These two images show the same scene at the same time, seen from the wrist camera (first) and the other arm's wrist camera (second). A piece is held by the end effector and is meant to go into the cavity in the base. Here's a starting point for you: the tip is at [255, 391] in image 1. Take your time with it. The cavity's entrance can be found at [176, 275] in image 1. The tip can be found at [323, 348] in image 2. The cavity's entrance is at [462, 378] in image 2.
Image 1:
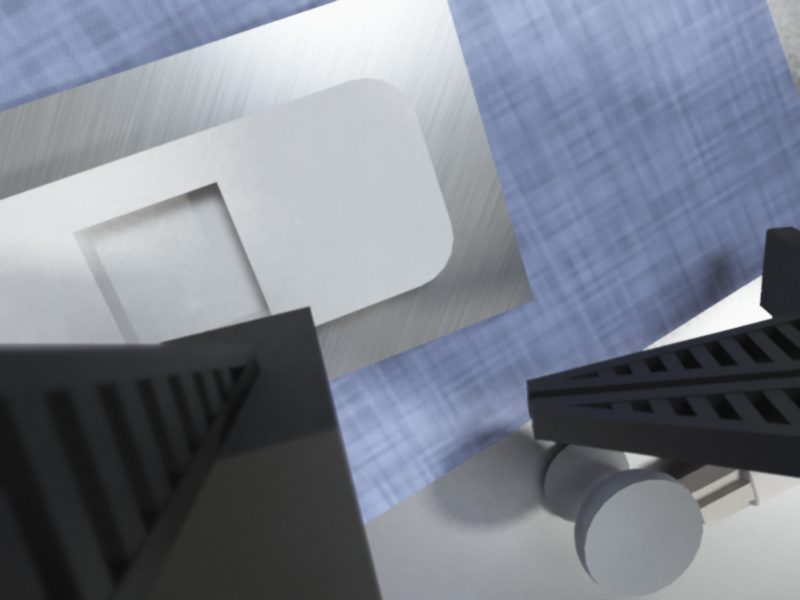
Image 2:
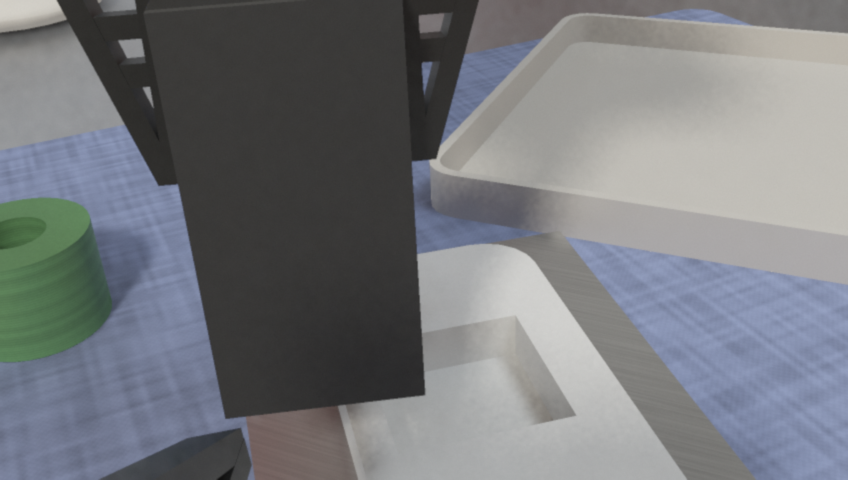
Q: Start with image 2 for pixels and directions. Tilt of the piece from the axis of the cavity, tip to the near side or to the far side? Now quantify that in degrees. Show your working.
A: If it were straight, the piece would be seen about 54° from end-on
It's seen about 54° from end-on
Its back end leans 54 - 54 = 0°
=> 0°
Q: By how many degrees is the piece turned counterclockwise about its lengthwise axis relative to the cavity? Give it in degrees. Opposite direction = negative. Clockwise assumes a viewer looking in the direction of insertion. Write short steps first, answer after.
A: Across its tip, its midline runs from [230, 359] to [414, 338]
Matched to the cavity, that would run from [230, 366] to [412, 331]
So it's rolled about 7° clockwise
=> -7
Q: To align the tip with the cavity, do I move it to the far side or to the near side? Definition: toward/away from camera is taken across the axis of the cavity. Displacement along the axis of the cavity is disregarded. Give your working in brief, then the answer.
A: Image 2: tip at [323, 348], cavity at [462, 378]
Image 1: tip at [255, 391], cavity at [176, 275]
Let g be the gap along the axis, d the offset away from image 2's camera, and s the offset to the right in image 2
s ≈ -20.1 mm
In image 2 it looks 4.6 mm out along the axis: 0.78 g + 0.63 d + 0.05 s = 4.6
In image 1 it looks 22.8 mm across the axis (right is positive): -0.63 d - 0.78 s = 22.8
Solving: g = 16.3 mm, d = -11.3 mm
=> far side
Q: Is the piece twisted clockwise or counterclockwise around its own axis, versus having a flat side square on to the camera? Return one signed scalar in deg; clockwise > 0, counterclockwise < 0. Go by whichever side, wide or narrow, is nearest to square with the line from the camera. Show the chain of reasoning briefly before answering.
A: Across its tip, its midline runs from [230, 359] to [414, 338]
Square to the camera, that would run from [230, 361] to [413, 336]
So it's rolled about 2° clockwise
=> 2
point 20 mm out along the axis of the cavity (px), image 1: [157, 296]
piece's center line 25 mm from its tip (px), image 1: [250, 455]
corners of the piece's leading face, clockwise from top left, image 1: [160, 341], [310, 305], [342, 437], [202, 476]
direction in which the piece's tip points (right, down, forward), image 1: [-0.19, -0.21, 0.96]
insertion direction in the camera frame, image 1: [-0.19, -0.21, 0.96]
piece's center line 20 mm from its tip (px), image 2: [307, 222]
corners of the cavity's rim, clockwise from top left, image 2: [361, 344], [515, 315], [576, 415], [398, 454]
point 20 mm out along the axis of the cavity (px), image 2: [458, 271]
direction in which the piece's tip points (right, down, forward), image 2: [0.05, 0.86, 0.51]
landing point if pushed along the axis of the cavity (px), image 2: [334, 438]
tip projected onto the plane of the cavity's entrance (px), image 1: [257, 363]
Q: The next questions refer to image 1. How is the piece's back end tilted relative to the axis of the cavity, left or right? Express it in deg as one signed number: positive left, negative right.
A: 0
